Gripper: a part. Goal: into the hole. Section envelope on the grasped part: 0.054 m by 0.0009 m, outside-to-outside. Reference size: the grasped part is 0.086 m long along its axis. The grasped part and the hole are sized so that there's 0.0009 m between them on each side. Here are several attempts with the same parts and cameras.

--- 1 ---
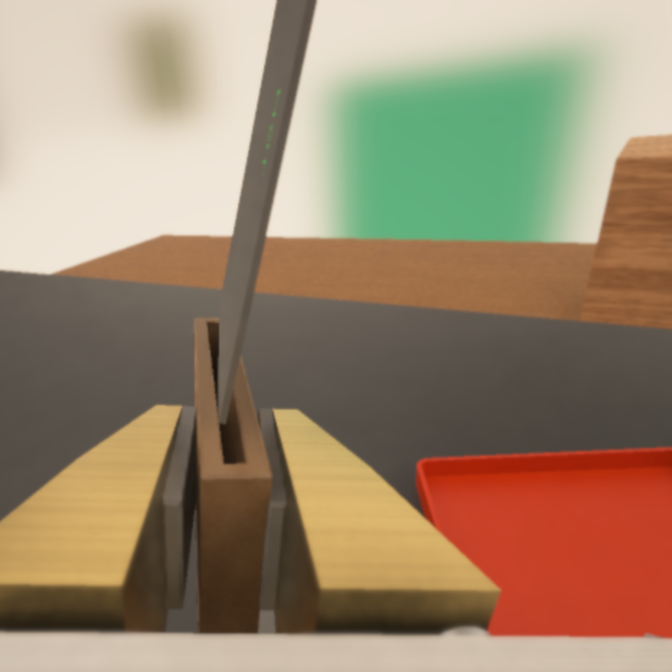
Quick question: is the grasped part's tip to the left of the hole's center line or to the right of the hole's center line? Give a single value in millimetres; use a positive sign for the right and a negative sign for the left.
-0.1
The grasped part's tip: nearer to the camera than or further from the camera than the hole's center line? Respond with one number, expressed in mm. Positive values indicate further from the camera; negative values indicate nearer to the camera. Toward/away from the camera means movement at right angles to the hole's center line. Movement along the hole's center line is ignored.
4.3
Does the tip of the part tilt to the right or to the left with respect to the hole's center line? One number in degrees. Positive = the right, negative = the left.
-9

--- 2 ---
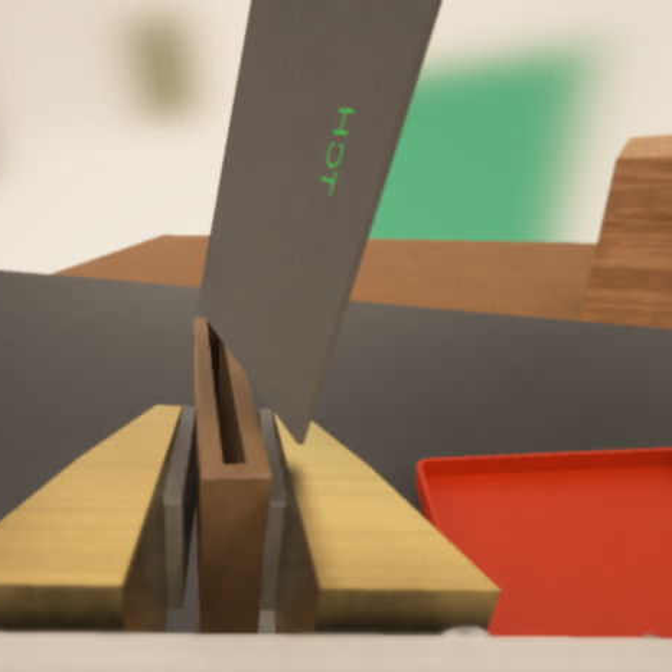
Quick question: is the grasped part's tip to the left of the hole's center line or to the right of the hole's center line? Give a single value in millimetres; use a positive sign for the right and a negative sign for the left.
2.6
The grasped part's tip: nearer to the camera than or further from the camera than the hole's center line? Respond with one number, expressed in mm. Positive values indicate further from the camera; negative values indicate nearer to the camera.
1.7
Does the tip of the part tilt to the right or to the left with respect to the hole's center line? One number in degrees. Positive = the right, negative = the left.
-10

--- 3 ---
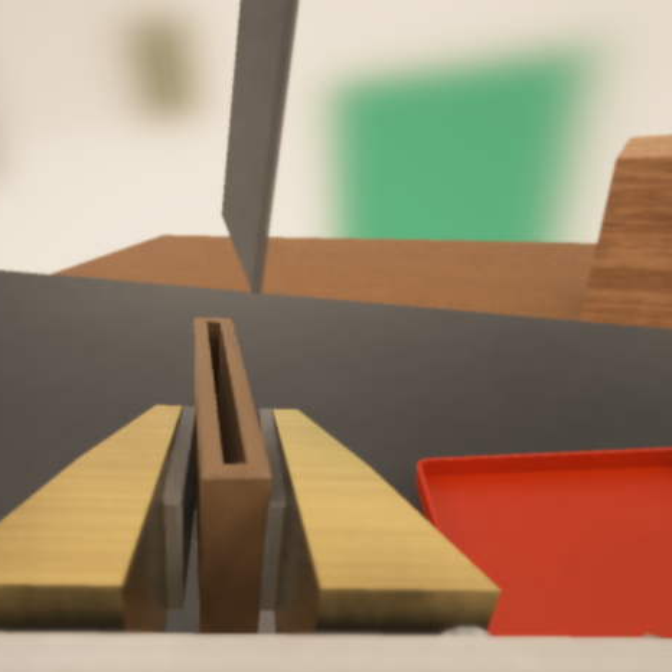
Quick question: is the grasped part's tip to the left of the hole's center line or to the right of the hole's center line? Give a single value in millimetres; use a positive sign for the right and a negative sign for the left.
1.3
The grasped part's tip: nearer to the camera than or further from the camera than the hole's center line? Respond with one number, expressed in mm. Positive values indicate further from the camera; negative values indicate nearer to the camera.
-9.8
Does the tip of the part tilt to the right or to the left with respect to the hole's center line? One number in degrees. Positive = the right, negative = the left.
-4

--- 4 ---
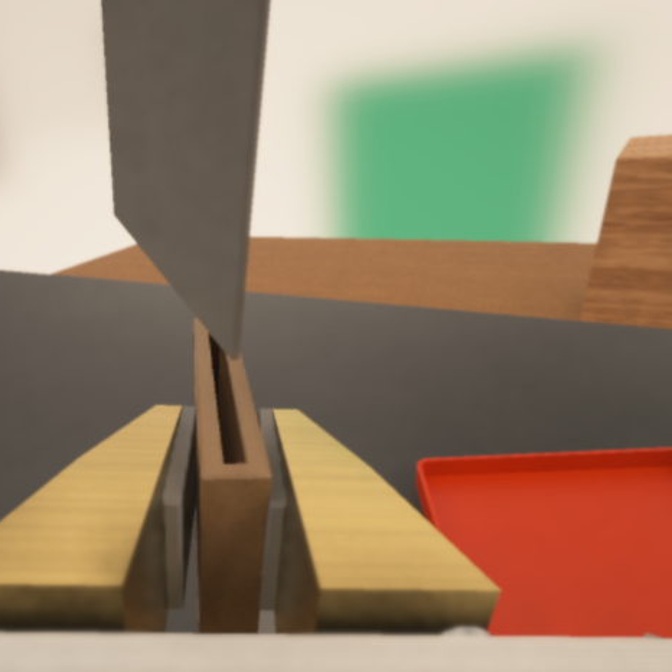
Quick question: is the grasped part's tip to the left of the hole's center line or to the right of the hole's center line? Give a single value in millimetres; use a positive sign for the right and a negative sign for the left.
-9.2
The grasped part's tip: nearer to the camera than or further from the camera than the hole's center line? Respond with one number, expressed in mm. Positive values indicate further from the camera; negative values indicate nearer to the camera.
-6.0
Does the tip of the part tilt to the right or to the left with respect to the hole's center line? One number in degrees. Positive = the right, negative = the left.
-2
